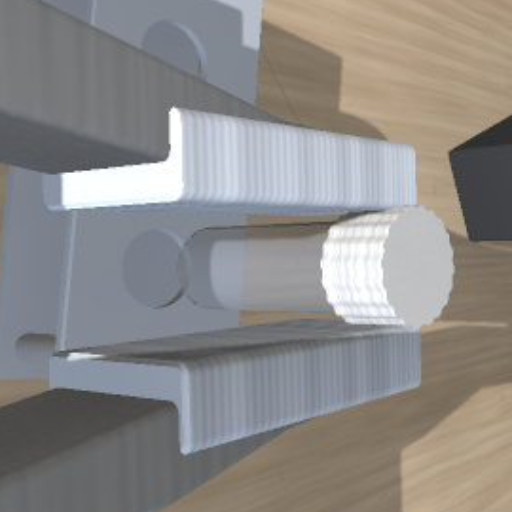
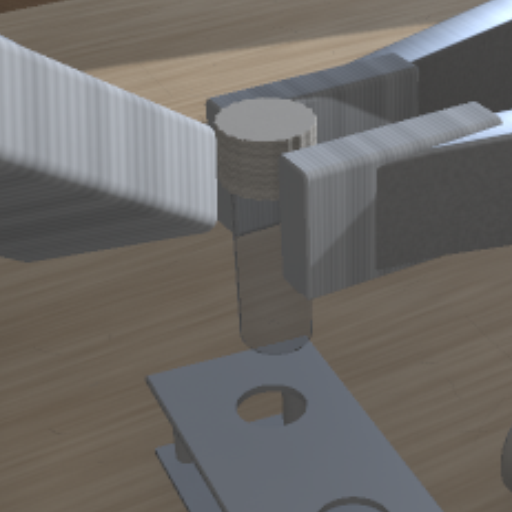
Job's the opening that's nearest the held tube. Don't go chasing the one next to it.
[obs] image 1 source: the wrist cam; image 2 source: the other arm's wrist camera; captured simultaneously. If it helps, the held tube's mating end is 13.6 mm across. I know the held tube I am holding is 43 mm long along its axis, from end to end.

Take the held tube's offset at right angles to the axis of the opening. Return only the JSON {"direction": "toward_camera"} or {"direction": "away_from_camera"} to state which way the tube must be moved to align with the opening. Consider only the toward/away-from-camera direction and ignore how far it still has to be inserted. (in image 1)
{"direction": "away_from_camera"}
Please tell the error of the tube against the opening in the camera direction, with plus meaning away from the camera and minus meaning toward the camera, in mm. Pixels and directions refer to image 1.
-2 mm
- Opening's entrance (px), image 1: [158, 268]
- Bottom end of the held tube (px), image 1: [209, 268]
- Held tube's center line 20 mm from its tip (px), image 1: [297, 267]
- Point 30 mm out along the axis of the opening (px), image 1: [280, 267]
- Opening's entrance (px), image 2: [271, 405]
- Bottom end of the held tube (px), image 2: [276, 336]
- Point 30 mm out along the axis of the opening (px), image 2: [264, 272]
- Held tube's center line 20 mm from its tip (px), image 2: [271, 243]
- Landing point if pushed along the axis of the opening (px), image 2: [279, 402]
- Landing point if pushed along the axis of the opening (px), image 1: [149, 268]
